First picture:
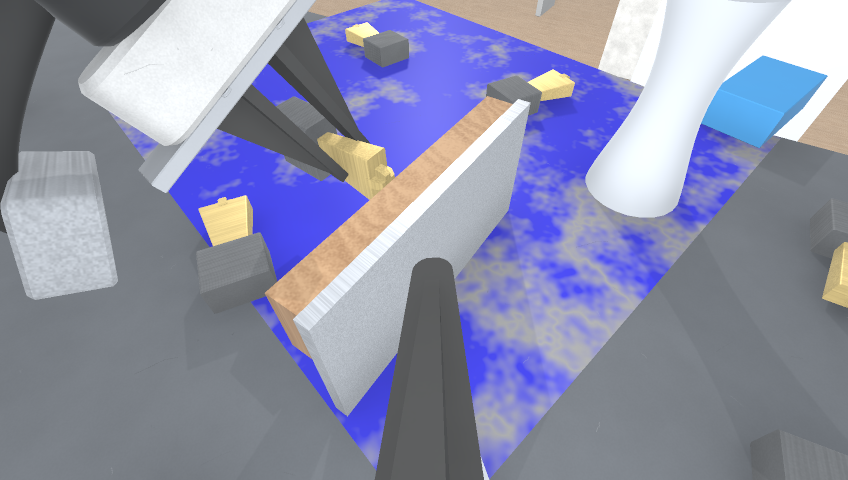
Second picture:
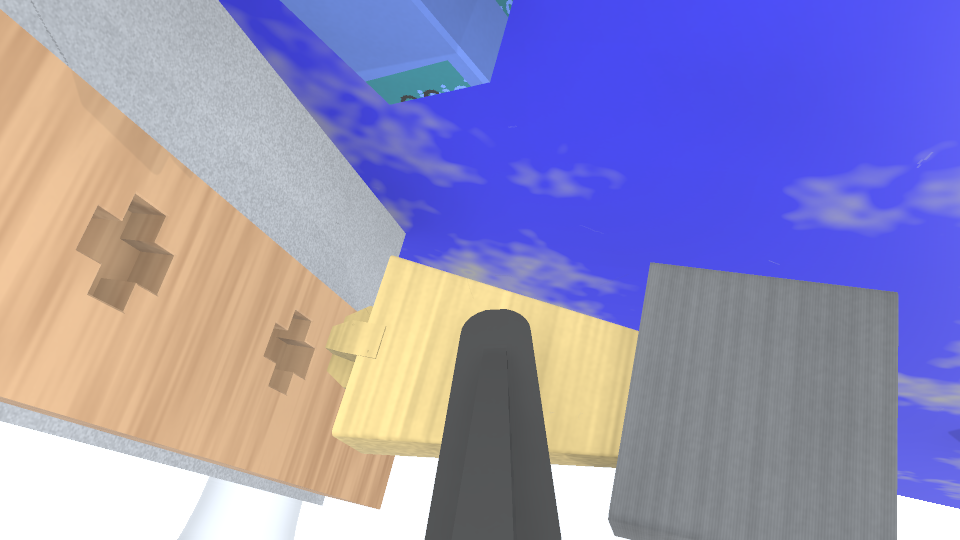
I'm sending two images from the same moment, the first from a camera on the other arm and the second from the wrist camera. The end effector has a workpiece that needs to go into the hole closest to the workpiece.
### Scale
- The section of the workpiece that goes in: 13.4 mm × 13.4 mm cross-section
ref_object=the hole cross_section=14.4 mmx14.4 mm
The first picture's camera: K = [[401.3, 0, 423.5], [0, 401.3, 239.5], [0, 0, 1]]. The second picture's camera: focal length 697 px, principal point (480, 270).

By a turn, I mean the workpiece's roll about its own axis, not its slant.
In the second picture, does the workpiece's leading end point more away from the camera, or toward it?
Away
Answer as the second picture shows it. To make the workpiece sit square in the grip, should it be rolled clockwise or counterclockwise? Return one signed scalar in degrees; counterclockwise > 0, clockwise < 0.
-24.5
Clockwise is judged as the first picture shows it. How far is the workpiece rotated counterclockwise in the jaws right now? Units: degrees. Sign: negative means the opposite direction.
-24.5
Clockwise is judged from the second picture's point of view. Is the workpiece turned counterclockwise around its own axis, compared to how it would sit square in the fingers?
Yes
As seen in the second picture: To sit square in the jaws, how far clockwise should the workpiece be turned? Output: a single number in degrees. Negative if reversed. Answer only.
+24.5
